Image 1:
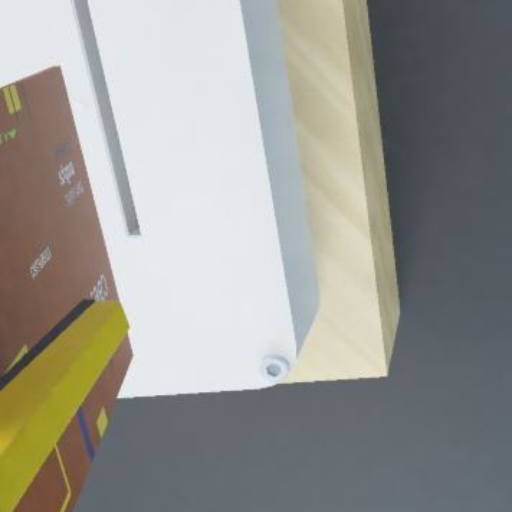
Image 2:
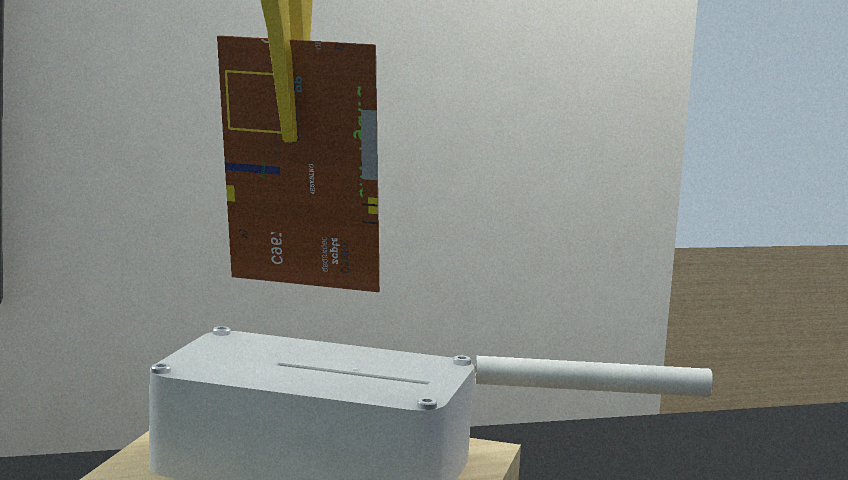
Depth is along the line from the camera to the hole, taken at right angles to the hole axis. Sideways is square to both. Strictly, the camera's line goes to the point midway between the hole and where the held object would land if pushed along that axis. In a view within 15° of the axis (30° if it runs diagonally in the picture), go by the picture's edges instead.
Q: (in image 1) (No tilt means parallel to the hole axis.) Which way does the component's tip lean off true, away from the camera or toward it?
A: Away
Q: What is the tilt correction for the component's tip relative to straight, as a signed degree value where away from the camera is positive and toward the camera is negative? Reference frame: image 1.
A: -10°
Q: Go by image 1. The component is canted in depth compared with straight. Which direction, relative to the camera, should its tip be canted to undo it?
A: Toward the camera
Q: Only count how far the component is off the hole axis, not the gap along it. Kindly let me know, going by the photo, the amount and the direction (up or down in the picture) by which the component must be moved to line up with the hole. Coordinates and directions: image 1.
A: Up, 17.7 mm
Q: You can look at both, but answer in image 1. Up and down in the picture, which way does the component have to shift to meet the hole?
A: Up
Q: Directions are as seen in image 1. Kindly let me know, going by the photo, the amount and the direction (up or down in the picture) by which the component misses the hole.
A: Down, 17.7 mm
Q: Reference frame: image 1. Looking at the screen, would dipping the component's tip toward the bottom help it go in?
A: Yes
